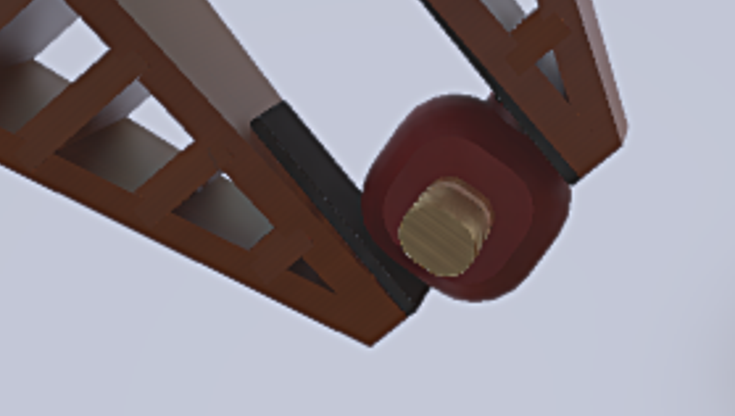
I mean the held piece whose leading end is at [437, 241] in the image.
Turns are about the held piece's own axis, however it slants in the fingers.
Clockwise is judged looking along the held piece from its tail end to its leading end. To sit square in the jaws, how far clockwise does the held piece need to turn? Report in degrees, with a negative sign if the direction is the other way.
-15.0
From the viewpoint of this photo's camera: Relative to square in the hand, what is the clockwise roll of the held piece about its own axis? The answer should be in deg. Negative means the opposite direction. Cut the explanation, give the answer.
-15.0
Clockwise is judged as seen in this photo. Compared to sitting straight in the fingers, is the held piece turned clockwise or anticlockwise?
anticlockwise
